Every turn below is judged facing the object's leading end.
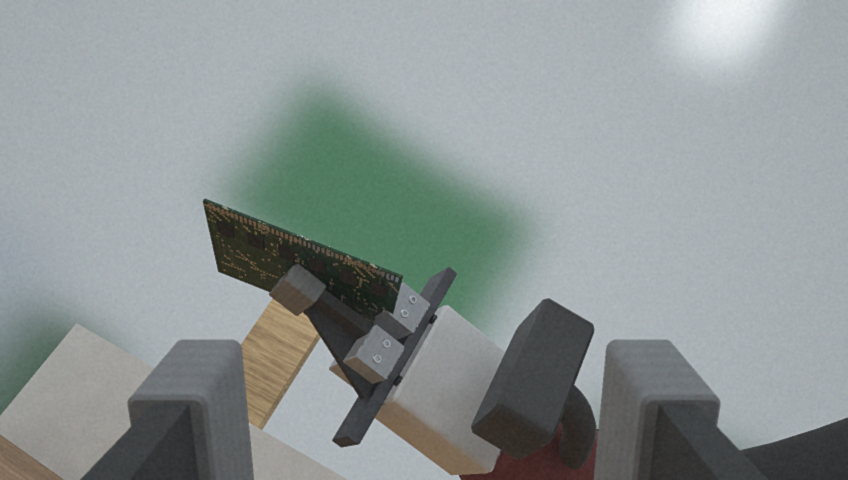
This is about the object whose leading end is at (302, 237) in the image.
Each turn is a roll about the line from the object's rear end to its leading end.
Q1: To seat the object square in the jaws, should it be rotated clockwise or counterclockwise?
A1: clockwise
